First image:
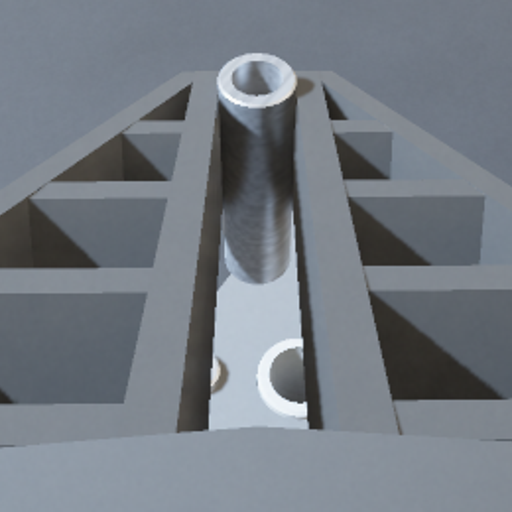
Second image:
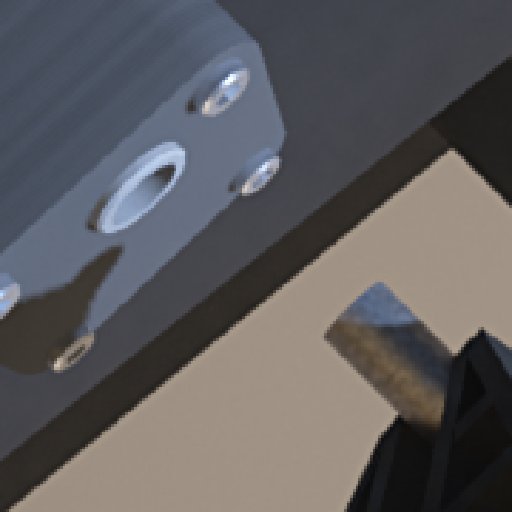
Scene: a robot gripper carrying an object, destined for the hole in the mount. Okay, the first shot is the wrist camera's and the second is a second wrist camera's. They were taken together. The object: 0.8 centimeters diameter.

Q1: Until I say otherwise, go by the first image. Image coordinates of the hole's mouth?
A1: x=299, y=374
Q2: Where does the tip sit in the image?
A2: x=257, y=256
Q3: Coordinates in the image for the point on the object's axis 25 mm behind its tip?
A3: x=257, y=111
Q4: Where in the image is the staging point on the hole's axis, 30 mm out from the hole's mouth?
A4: x=306, y=236
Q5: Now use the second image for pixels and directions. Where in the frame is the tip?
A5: x=352, y=309
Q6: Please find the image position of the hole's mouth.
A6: x=144, y=194
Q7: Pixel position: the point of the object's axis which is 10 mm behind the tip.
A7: x=425, y=382
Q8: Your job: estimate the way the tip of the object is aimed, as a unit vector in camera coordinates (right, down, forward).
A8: [-0.71, -0.71, -0.03]
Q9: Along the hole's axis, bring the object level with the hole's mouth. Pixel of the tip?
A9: x=191, y=148
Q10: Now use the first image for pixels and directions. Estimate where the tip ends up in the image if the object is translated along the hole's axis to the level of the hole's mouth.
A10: x=258, y=354
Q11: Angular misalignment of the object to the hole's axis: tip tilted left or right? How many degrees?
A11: 0°
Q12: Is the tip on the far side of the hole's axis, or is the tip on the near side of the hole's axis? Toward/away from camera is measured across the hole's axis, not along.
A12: Far side
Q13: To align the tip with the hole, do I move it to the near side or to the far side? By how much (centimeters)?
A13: Near side, 0.3 cm
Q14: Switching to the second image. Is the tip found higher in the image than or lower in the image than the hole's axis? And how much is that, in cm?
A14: Higher, 0.6 cm
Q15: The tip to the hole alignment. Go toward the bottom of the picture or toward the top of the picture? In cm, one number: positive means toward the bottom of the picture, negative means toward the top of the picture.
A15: 0.6
